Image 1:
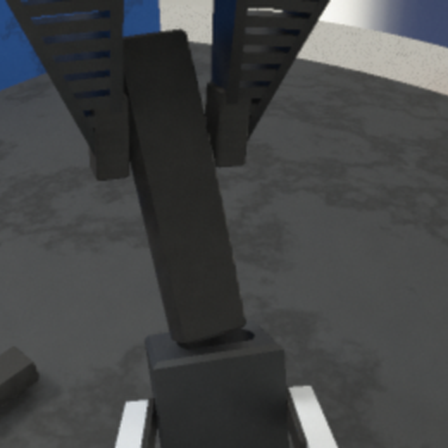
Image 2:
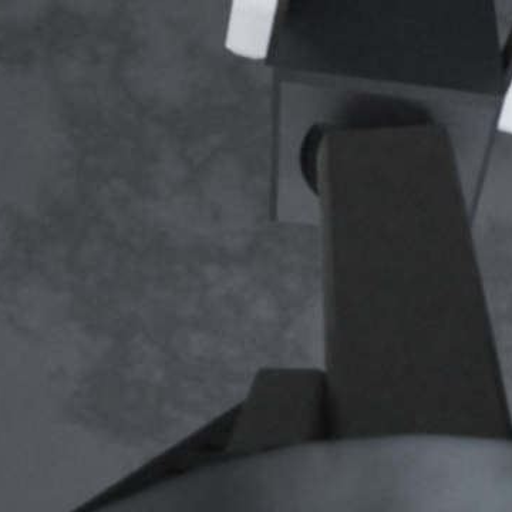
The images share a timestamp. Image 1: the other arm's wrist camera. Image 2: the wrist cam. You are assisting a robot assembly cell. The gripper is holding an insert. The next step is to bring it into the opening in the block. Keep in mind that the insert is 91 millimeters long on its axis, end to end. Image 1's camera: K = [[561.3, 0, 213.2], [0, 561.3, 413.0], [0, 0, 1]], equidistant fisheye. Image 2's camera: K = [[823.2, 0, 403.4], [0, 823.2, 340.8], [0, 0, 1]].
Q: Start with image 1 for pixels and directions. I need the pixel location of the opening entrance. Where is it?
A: (215, 338)

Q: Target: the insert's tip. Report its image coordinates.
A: (209, 332)

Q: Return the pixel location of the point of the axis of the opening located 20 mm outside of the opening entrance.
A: (209, 276)

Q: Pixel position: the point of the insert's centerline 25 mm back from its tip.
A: (192, 253)

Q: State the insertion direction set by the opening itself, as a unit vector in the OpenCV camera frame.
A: [0.10, 0.91, 0.41]

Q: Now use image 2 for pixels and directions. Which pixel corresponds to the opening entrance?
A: (368, 163)

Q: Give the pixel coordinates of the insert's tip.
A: (385, 156)

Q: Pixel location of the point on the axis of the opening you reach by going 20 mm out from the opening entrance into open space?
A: (363, 237)

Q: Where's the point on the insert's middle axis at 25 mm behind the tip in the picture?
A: (397, 256)

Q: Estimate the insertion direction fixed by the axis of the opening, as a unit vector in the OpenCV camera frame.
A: [0.01, -0.75, 0.66]

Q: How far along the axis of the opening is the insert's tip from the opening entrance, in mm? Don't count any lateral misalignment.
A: 3.6 mm

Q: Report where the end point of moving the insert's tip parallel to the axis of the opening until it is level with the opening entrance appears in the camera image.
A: (386, 144)

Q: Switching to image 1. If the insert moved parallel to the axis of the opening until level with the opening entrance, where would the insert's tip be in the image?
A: (210, 343)

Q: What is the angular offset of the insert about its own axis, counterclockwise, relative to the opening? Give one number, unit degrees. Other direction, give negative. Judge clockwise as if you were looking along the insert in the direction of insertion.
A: 9.0

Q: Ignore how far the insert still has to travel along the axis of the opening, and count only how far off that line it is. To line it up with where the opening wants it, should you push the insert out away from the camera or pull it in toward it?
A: Push out

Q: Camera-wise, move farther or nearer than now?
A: Farther

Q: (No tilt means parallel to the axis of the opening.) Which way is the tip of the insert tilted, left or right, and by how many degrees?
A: Right, 5.9 degrees

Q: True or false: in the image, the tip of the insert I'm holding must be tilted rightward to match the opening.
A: False

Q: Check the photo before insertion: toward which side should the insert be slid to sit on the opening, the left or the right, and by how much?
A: The right, 1.8 mm

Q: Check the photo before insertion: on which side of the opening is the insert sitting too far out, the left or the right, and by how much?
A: The left, 1.8 mm

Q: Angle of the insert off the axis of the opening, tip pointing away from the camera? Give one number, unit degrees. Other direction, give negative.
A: 0.7

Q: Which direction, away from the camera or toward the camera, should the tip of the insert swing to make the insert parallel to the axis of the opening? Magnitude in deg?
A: 0.7 degrees toward

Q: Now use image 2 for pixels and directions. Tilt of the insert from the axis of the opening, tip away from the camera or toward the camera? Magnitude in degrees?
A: 0.6 degrees toward
